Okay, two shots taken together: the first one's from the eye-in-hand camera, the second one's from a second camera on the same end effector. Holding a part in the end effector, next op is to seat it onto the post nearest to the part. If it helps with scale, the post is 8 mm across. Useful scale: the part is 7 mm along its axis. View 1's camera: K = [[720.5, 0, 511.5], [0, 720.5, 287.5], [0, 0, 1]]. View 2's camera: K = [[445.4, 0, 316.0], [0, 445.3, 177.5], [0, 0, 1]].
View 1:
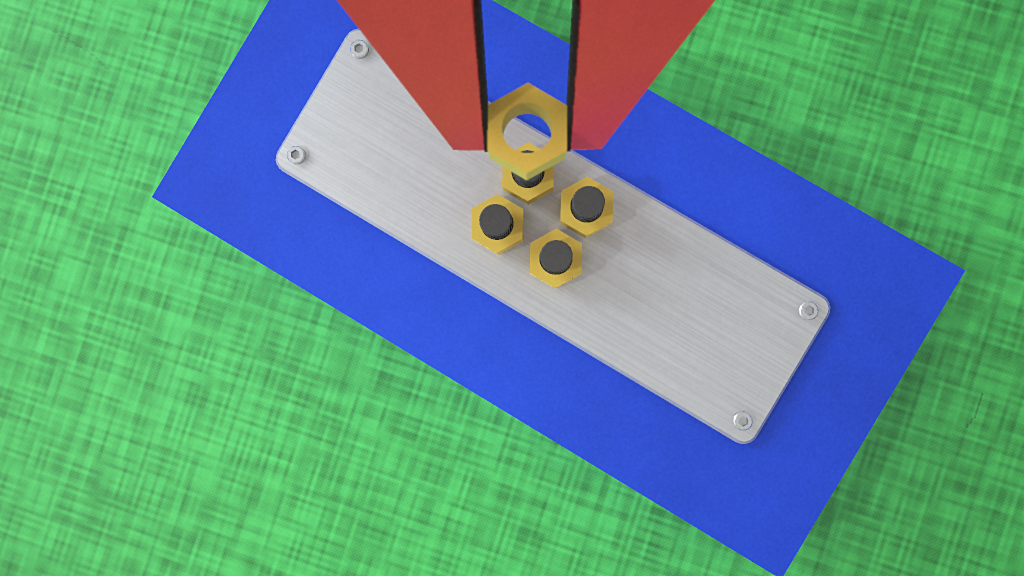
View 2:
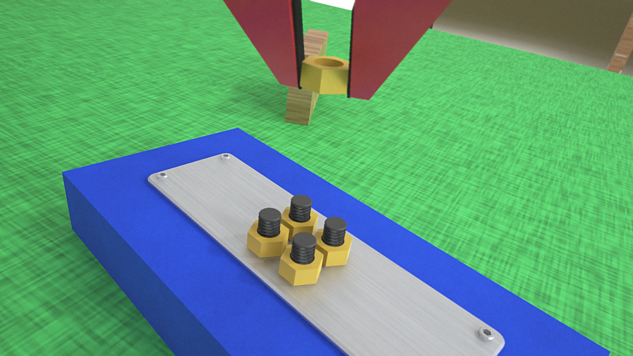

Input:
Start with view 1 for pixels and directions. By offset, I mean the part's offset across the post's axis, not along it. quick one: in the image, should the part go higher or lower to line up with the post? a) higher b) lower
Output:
a

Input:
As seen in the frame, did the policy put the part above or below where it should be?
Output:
Below

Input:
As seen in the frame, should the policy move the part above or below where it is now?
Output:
Above

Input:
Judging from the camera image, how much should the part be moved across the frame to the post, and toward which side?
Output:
1.3 mm toward the left
